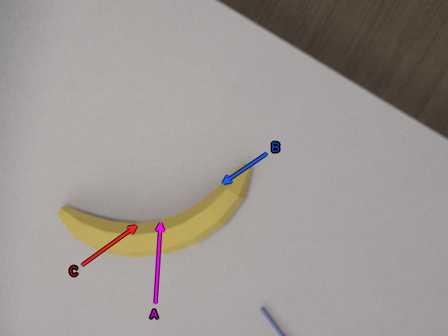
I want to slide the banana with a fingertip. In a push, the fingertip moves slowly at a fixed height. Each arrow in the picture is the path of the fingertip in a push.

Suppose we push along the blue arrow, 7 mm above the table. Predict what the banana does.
It slides along with almost no turn.
